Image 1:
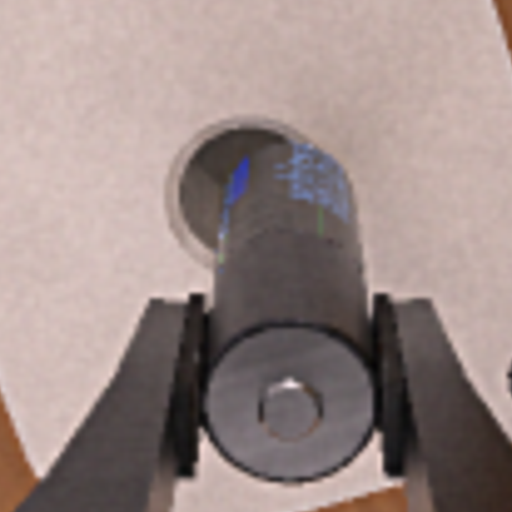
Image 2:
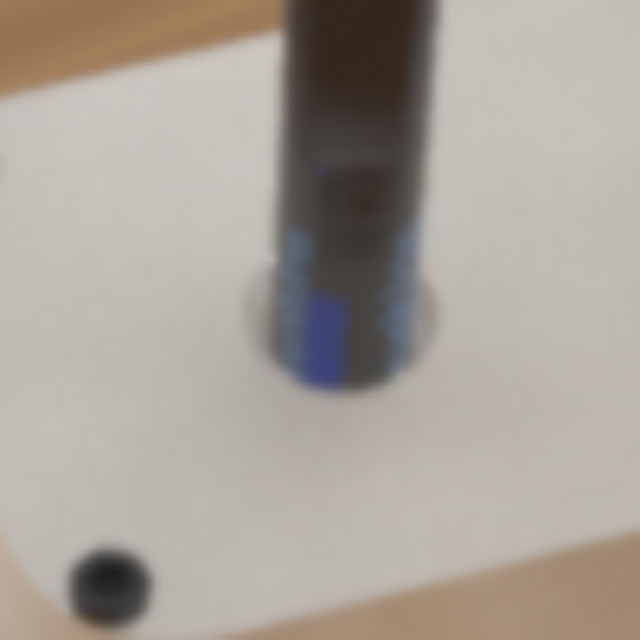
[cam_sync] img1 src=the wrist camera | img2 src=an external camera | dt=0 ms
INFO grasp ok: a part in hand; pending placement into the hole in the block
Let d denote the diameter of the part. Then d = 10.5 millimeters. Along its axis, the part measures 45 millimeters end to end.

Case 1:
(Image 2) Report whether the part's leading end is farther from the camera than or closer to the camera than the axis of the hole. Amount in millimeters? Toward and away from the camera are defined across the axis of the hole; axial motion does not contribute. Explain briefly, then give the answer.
Image 2: tip at (341, 336), hole at (340, 312)
Image 1: tip at (290, 204), hole at (249, 199)
Let g be the gap along the axis, d the offset away from image 2's camera, and s the offset to the right in image 2
s ≈ 0.2 mm
In image 2 it looks -1.7 mm out along the axis: 0.59 g + 0.81 d = -1.7
In image 1 it looks 3.3 mm across the axis (right is positive): -1.0 d - 0.03 s = 3.3
Solving: g = 1.7 mm, d = -3.3 mm
Answer: closer, 3.3 mm
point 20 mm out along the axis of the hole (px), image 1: (243, 272)
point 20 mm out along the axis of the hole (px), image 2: (351, 141)
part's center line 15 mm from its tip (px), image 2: (349, 208)
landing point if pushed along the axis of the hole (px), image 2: (340, 350)
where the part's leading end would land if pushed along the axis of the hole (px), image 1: (290, 198)

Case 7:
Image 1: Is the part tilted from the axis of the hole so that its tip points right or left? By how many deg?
0°
